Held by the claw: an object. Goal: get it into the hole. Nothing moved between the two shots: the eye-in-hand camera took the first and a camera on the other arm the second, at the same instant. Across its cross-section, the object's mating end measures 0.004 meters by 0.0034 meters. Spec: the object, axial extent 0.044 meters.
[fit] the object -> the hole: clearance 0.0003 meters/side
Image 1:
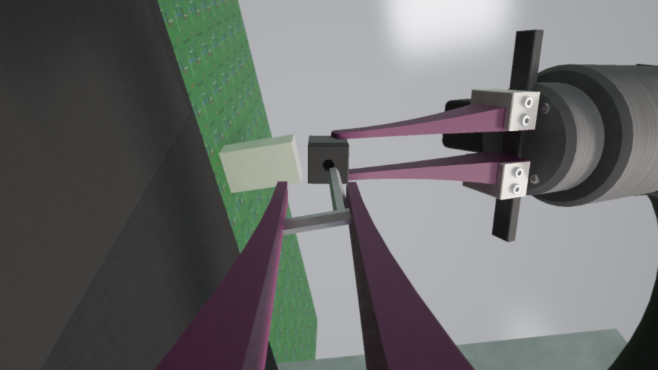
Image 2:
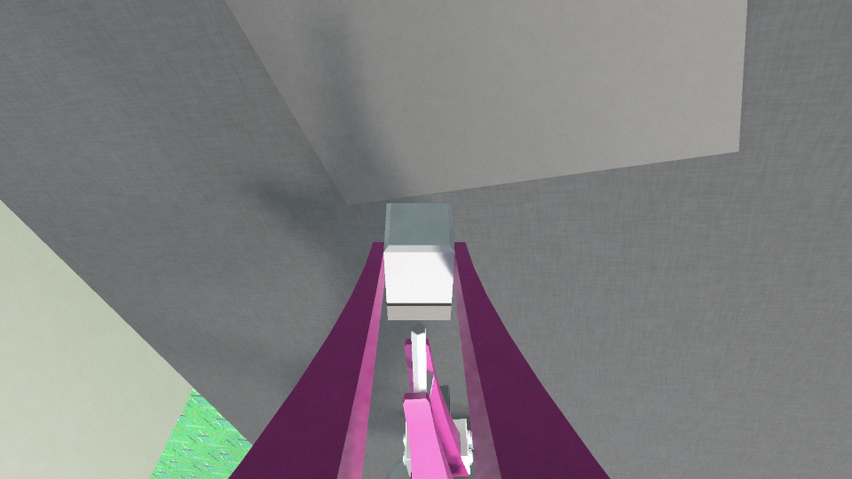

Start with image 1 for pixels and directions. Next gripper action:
Roll the object 10 degrees clockwise, as seen from its back end. Shift the object 1.4 mm left. Then guide it straight in.
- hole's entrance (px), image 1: (328, 165)
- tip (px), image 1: (333, 172)
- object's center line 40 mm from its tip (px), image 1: (341, 213)
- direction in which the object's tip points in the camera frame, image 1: [-0.03, -0.28, 0.96]
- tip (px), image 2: (418, 329)
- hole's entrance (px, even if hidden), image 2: (419, 296)
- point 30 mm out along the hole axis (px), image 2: (419, 365)
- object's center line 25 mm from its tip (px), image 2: (420, 383)
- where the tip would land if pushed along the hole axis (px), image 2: (418, 300)
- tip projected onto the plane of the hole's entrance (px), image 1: (332, 164)
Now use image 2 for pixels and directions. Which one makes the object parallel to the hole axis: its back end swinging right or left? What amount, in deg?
left, 1 degree
